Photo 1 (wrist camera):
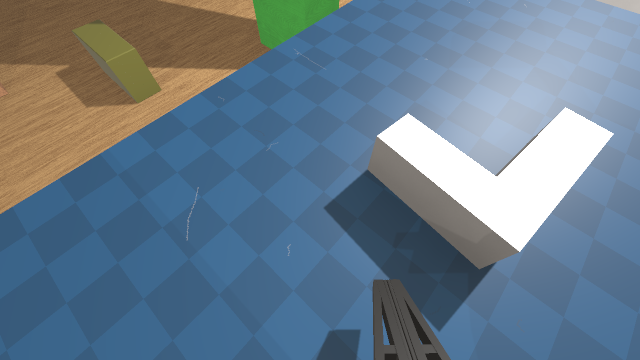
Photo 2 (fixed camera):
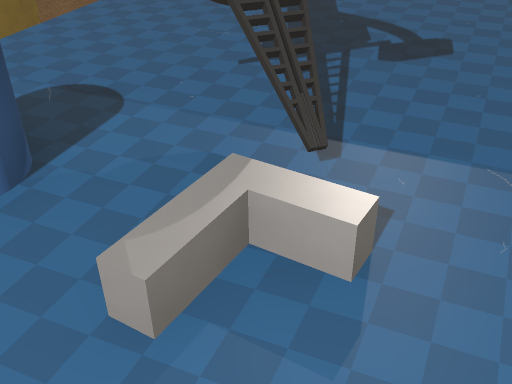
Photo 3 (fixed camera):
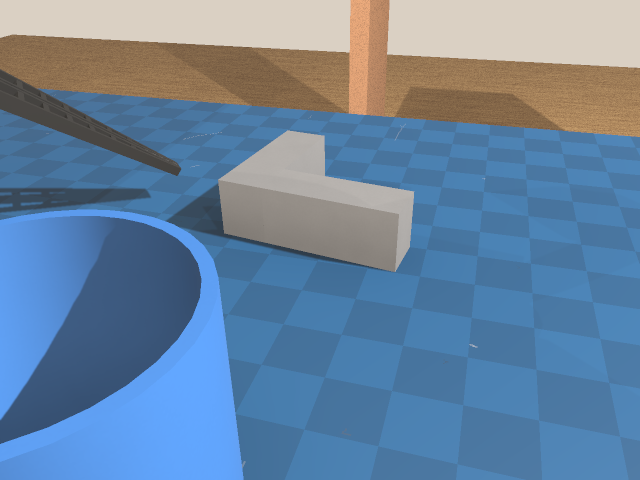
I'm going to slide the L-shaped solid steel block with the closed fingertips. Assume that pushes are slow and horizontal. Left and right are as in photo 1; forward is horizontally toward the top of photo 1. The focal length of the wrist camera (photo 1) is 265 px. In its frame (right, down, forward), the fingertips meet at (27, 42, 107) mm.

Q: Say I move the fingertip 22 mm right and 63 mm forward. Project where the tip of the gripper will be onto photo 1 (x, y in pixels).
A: (412, 157)

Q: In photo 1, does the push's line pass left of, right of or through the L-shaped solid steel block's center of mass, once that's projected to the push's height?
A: Left of it

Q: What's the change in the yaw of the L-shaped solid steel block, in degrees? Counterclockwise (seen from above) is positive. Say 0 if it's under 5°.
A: -18
